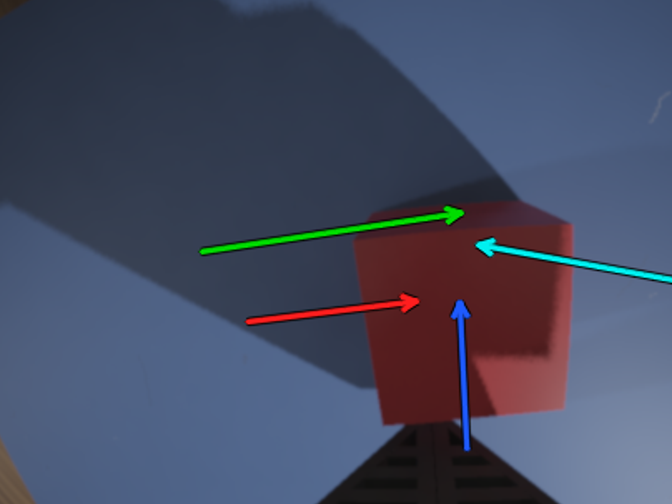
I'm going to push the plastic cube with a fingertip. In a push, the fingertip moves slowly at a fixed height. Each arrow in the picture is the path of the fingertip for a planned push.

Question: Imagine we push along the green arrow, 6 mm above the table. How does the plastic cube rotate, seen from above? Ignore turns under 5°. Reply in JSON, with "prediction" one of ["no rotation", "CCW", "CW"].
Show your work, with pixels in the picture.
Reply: The push goes from (202, 251) to (460, 213).
In the picture, it goes mostly right.
The center of mass is at (461, 299). Projected to the push's height, it's at (456, 284).
The push's line passes above the center of mass.
Pushing right, above the center of mass, turns it clockwise.
Answer: {"prediction": "CW"}
